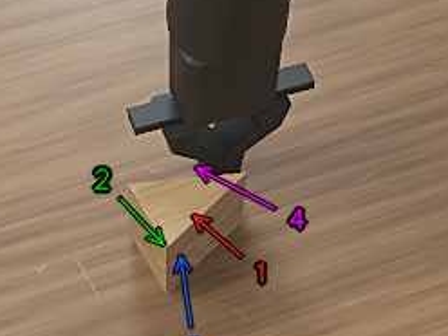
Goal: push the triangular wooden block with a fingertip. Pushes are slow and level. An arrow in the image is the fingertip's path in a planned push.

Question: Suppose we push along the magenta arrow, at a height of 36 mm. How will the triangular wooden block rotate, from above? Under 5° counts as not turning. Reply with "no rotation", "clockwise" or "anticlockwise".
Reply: anticlockwise
